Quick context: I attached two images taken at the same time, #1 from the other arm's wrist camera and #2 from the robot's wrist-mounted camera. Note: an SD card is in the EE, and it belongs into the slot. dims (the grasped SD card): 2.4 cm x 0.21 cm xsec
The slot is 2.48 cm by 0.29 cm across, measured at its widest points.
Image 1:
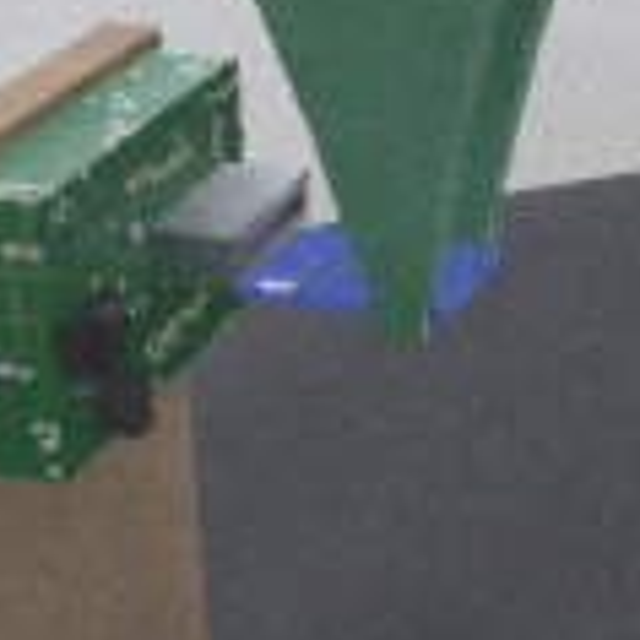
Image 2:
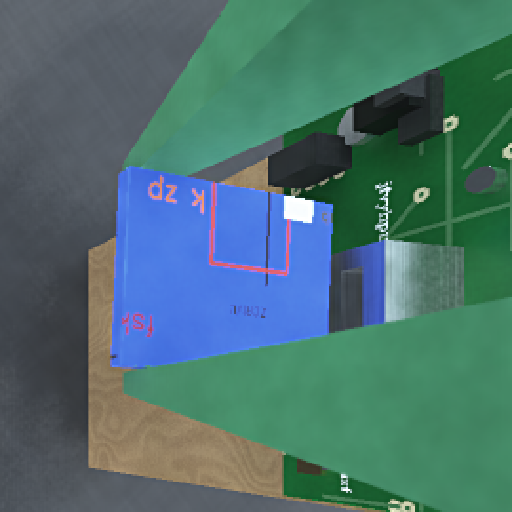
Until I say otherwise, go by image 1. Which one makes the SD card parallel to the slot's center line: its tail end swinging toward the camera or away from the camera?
Away
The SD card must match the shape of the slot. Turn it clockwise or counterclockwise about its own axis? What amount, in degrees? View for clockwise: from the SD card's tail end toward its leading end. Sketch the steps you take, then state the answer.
Across its leading end, its midline runs from (269, 254) to (270, 267)
Matched to the slot, that would run from (269, 254) to (270, 267)
So it's rolled about 0°
Final answer: 0 deg
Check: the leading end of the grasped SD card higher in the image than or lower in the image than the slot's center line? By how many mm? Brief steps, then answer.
Leading end at (270, 260), slot at (273, 227)
Gap along the axis ≈ 3.1 mm
Pushed straight in, it lands at (250, 258)
Its miss has a component of 33.0 px down in the image
Scale that way ≈ 6.64 px/mm
Offset = 33.0 / 6.64 = 5.0 mm
Final answer: Lower, 5.0 mm
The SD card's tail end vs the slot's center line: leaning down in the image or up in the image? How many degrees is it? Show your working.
Leading end at (270, 260)
30 mm back along its center line: (459, 282)
If it were straight, that would be at (462, 282)
The difference has a component of 0.7 px down in the image
At about 6.98 px/mm, that's 0.7 / 6.98 = 0.1 mm
Its tail end leans asin(0.1 / 30) = 0° that way
Final answer: 0 deg
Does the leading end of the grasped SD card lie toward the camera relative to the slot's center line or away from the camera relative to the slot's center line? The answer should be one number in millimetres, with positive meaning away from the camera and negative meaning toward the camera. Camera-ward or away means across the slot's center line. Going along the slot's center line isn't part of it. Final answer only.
-7.7
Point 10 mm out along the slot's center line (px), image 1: (334, 234)
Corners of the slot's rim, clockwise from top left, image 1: (240, 249), (302, 191), (303, 208), (241, 267)
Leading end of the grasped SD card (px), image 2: (322, 295)
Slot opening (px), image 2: (351, 360)
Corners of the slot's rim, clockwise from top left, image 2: (340, 271), (362, 266), (362, 453), (340, 451)
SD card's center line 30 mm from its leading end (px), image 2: (133, 269)
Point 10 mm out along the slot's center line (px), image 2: (292, 358)
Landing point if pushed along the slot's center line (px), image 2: (340, 296)
